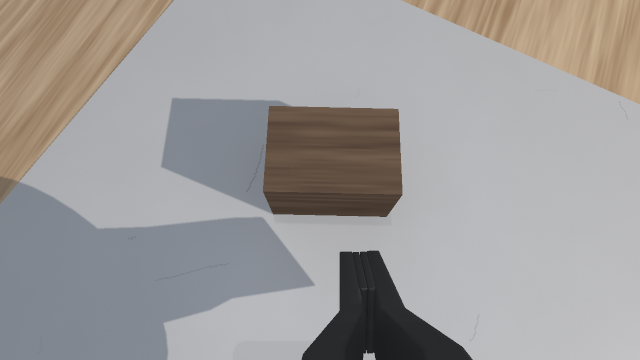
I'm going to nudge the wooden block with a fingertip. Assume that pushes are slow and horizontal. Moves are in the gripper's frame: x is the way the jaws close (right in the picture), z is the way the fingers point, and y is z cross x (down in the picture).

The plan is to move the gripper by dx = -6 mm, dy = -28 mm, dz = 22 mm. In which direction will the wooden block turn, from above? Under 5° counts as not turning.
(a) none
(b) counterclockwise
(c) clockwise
a

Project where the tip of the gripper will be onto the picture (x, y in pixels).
[336, 179]

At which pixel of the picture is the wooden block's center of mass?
[331, 165]

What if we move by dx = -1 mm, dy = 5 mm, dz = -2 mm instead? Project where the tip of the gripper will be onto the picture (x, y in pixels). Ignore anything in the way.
[355, 298]

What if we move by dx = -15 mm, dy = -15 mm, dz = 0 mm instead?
[312, 241]
